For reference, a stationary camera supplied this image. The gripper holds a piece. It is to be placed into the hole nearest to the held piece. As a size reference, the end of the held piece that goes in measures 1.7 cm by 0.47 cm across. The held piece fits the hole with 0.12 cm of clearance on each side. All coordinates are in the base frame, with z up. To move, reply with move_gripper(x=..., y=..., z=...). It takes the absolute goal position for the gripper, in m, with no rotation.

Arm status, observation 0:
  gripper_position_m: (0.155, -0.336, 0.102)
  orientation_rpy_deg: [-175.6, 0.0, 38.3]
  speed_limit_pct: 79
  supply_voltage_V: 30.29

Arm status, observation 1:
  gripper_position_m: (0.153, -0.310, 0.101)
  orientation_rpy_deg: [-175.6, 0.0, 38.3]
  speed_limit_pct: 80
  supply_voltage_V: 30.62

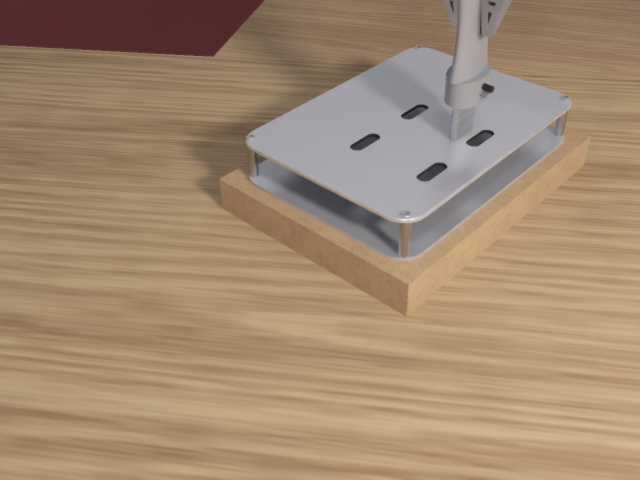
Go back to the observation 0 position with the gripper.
move_gripper(x=0.155, y=-0.336, z=0.102)
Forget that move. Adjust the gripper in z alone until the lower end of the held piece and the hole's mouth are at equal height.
move_gripper(x=0.153, y=-0.310, z=0.100)
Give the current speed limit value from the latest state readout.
80%
